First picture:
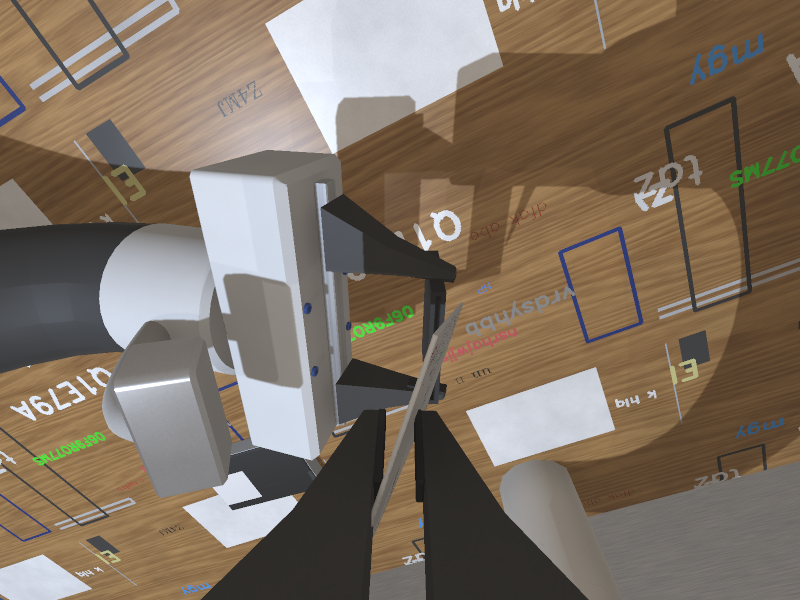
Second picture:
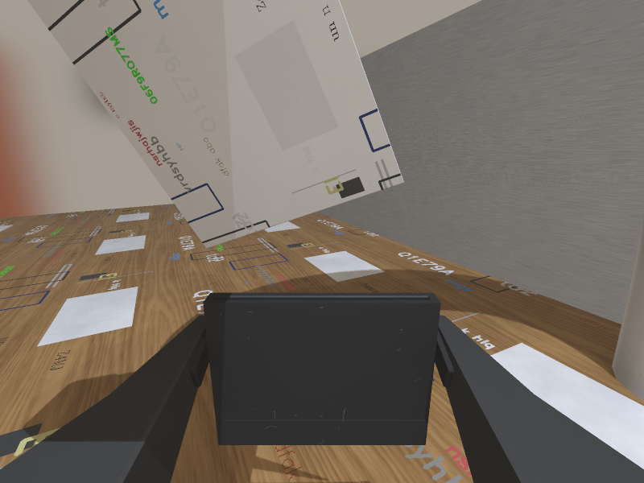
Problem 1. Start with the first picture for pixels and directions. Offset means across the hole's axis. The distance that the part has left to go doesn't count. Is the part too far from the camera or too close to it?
Too close to the camera, by 7.0 mm.
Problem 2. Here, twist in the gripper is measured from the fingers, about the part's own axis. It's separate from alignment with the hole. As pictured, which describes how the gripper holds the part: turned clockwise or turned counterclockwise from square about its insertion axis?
It's held turned clockwise from square.
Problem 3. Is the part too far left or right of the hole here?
right
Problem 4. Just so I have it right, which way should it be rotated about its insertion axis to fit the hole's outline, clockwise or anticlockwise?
Anticlockwise
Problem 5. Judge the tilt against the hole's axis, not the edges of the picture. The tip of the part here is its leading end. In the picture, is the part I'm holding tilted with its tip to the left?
No
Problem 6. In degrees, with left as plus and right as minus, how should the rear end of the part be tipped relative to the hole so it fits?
-8°
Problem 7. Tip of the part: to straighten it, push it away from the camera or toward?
Toward
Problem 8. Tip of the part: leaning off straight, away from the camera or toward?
Away
